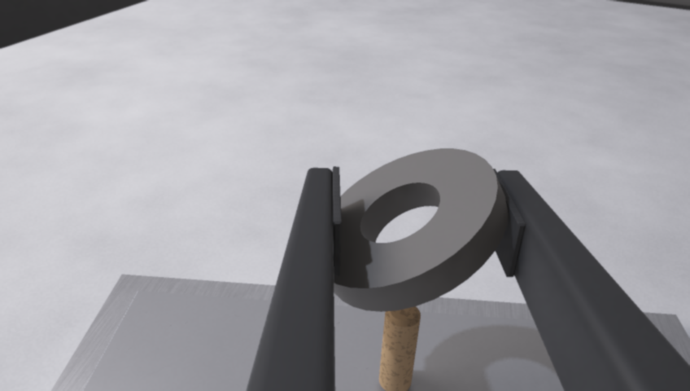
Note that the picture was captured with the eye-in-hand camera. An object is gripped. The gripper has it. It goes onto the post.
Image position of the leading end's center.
(412,235)
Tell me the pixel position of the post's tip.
(403,310)
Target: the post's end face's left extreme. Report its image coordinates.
(389,308)
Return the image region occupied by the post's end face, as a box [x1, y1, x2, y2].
[389, 301, 416, 320]
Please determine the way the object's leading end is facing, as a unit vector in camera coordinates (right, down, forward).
[0.47, 0.73, 0.49]
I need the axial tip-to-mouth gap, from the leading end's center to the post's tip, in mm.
21.4
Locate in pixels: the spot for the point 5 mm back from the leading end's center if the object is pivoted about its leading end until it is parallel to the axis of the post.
(415,215)
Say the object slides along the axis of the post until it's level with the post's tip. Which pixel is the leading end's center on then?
(403,309)
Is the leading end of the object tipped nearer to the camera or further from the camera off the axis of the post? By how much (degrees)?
5.9 deg further
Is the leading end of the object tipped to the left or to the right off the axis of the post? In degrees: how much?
28.4 deg right
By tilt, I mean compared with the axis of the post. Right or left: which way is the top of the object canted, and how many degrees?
Left, 28.4 degrees
